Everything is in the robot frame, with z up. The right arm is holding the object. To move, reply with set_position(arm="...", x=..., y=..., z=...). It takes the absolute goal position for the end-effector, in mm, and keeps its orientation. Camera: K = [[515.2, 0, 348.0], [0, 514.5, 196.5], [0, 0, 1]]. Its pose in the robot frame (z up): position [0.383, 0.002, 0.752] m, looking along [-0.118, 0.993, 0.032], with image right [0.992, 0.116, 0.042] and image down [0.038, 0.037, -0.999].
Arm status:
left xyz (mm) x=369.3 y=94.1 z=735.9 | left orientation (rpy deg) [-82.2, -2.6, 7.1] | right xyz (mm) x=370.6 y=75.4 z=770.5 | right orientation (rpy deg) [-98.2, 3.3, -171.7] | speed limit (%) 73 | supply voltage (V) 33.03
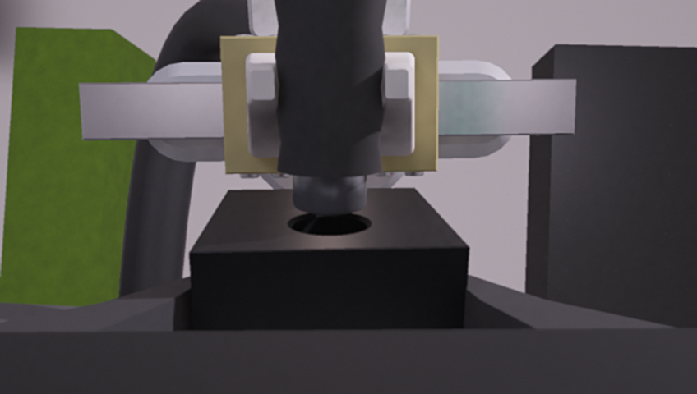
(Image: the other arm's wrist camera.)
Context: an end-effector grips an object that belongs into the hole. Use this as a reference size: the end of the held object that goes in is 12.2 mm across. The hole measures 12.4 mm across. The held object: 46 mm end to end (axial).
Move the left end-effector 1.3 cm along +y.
set_position(arm="left", x=369.3, y=107.1, z=735.9)
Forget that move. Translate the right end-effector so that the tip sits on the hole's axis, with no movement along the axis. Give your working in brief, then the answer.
Now at x=370.6 y=75.4 z=770.5
Move by x=0.3 y=-1.9 z=-0.6
x: 370.6 + 0.3 = 370.9
y: 75.4 - 1.9 = 73.5
z: 770.5 - 0.6 = 769.9
Answer: set_position(arm="right", x=370.9, y=73.5, z=769.9)
